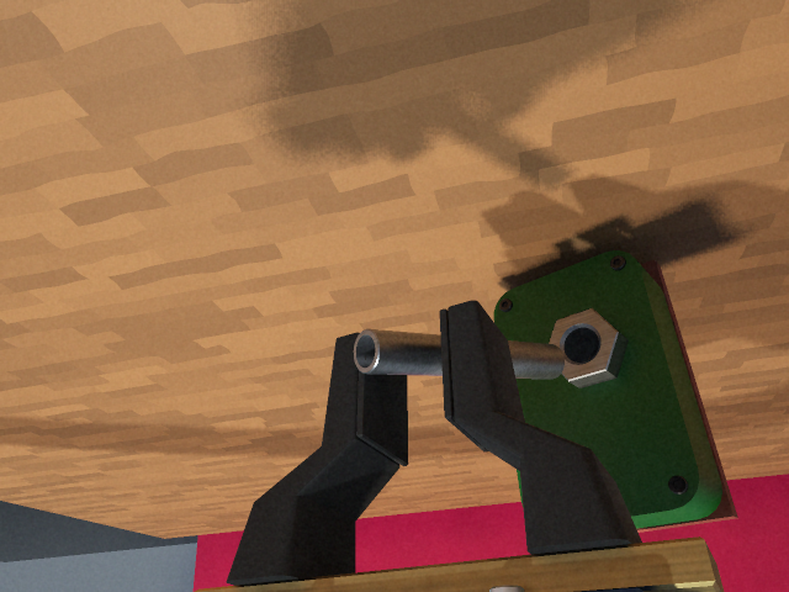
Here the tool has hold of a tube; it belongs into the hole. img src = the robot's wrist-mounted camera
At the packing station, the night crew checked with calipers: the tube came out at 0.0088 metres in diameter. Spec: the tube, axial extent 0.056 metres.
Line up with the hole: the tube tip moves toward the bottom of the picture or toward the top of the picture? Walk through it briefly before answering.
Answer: Tip at (550, 361), hole at (579, 343)
Gap along the axis ≈ 25.0 mm
Pushed straight in, it lands at (589, 386)
Its miss has a component of 44.3 px toward the bottom of the picture
Scale that way ≈ 3.38 px/mm
Offset = 44.3 / 3.38 = 13.1 mm
Final answer: up
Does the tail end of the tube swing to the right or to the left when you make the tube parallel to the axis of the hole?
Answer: right
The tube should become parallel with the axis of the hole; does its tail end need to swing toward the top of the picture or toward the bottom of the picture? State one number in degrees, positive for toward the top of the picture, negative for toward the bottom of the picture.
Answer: 10
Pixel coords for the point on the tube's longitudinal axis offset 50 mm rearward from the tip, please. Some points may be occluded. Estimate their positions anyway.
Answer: (390, 352)
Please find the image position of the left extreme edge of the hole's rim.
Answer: (562, 348)
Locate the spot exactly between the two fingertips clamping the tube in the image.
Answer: (422, 340)
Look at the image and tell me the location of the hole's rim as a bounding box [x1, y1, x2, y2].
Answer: [562, 326, 597, 361]
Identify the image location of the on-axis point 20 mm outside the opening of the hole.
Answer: (549, 321)
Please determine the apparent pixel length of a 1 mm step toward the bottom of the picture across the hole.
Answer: 3.3
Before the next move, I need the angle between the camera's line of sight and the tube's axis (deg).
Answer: 38 degrees
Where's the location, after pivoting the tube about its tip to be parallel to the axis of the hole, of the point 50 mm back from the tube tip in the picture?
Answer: (435, 288)
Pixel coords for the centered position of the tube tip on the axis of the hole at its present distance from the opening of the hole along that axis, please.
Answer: (540, 314)
